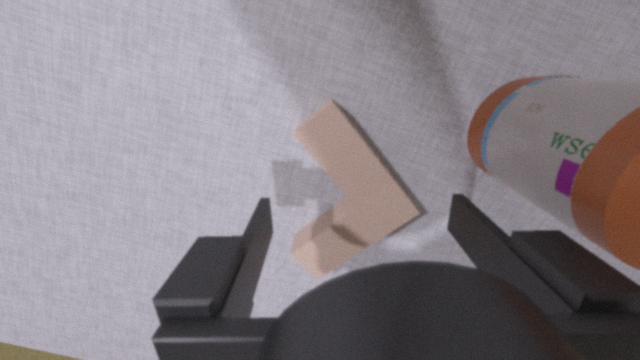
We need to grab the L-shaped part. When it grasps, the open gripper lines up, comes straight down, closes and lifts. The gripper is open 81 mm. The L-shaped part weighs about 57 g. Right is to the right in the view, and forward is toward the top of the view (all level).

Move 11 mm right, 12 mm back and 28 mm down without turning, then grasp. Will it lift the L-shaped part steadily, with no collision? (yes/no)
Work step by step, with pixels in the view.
Open fingertips: (301, 208) and (445, 205)
Their height above the table: 13 mm
Way in: clear.
The fingers overlap it by 8 mm from their tips.
Width at the pads: 48 mm
Once gripped, the pads press on it about 20° from head-on.
Weight: about 57 g
Center of mass: (348, 196), 15 mm horizontally from the middle of where it's gripped
The pads can hold that.
Answer: yes

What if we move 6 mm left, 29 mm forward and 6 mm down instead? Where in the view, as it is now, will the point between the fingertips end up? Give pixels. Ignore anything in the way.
(347, 147)
